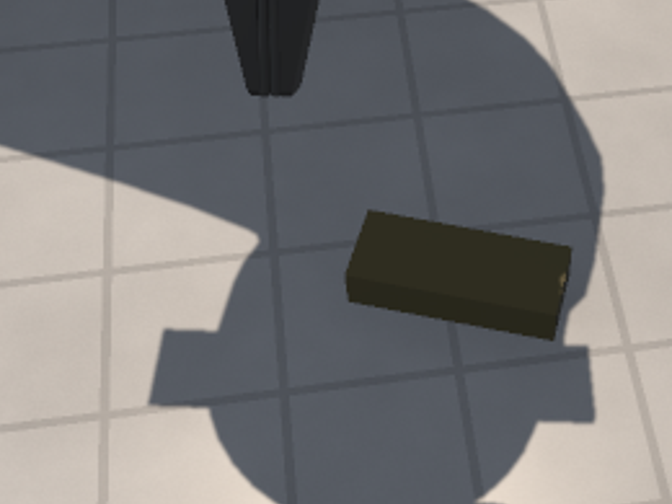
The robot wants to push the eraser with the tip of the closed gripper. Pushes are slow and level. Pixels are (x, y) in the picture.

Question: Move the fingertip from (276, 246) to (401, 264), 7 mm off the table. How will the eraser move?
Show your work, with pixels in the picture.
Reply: In the picture, it goes mostly right.
The center of mass is at (459, 274).
The push's line passes through the center of mass.
Pushing right, through the center of mass, slides it with almost no turn.
Answer: It slides along with almost no turn.
